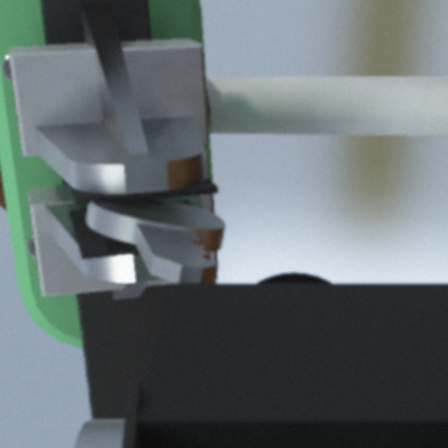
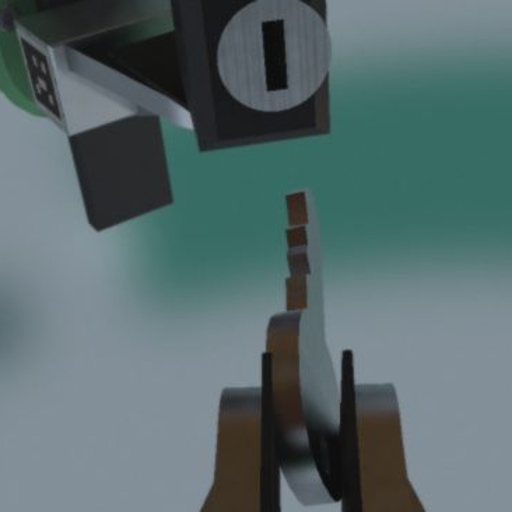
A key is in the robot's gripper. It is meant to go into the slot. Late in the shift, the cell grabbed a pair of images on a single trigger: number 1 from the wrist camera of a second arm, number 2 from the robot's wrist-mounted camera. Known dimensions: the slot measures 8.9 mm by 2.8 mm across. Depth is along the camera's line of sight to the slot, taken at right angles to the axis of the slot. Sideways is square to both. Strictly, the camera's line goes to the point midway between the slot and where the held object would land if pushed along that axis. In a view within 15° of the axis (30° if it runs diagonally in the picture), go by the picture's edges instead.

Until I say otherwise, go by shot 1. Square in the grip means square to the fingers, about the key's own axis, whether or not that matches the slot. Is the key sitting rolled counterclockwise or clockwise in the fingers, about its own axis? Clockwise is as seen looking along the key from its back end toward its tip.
counterclockwise

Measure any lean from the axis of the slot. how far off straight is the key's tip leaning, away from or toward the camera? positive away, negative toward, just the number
-13°

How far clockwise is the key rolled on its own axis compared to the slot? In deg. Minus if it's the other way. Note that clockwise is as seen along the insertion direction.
-14

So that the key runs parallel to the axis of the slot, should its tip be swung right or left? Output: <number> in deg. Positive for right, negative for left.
-14

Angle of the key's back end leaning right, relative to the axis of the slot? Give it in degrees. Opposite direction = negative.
-14
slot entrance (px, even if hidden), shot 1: (294,331)
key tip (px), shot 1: (190,276)
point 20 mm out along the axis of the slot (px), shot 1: (297,252)
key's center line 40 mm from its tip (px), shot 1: (147,207)
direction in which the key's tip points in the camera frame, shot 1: [0.27, 0.38, -0.88]
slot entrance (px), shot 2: (274,56)
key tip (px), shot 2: (302,196)
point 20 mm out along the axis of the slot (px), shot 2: (307,127)
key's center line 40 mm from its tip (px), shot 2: (310,491)
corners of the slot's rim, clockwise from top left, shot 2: (261,21), (283,18), (287,88), (266,91)
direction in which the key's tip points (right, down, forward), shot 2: [-0.01, -0.84, 0.54]
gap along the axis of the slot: 12.8 mm
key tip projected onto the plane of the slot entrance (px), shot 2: (283,148)
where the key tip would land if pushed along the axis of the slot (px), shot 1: (178,329)
